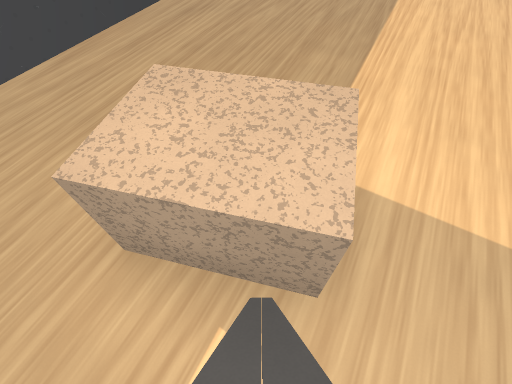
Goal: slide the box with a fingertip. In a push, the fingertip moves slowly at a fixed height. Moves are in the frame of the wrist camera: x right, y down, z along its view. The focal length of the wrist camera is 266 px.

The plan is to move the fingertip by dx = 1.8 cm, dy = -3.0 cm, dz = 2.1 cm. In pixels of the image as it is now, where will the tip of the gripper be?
[301, 216]

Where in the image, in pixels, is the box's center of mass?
[232, 175]

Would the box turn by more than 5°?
Yes

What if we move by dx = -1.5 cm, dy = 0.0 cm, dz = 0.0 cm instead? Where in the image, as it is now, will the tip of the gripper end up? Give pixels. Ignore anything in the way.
[220, 303]

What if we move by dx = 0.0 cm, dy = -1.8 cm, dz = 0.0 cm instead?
[261, 255]
